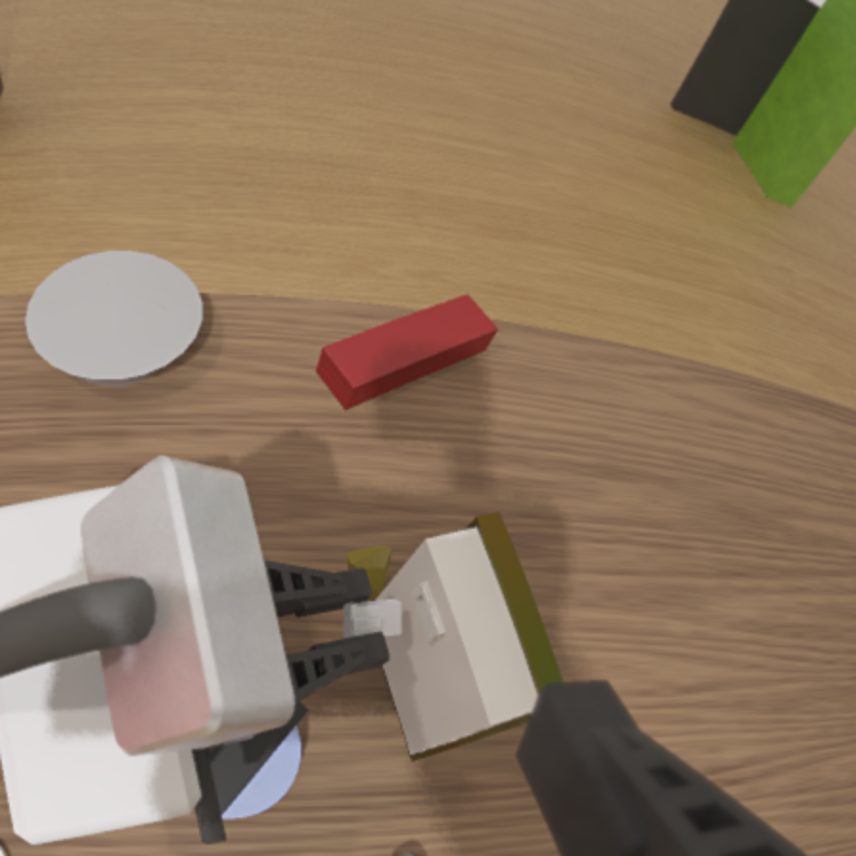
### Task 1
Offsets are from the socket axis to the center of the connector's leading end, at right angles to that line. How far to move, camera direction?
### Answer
9.9 mm toward the camera.
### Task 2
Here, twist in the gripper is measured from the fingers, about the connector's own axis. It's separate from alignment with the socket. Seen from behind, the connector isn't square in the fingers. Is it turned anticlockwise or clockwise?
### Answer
clockwise
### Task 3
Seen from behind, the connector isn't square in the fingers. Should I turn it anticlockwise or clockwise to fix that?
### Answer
anticlockwise
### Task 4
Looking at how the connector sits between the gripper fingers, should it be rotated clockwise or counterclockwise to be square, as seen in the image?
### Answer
Counterclockwise
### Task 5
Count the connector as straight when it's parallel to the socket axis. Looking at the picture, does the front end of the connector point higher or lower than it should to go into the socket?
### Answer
lower
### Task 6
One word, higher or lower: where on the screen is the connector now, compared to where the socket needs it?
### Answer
higher
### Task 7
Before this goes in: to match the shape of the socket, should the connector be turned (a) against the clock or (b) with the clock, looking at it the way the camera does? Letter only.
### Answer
a
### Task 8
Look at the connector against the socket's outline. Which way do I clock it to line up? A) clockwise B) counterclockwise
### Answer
B
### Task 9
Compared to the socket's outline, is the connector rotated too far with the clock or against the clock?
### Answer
with
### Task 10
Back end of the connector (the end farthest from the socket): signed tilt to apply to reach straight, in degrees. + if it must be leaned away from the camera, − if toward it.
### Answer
8°
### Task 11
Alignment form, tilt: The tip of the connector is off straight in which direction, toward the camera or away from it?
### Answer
The tip is off straight by 8° away from the camera.
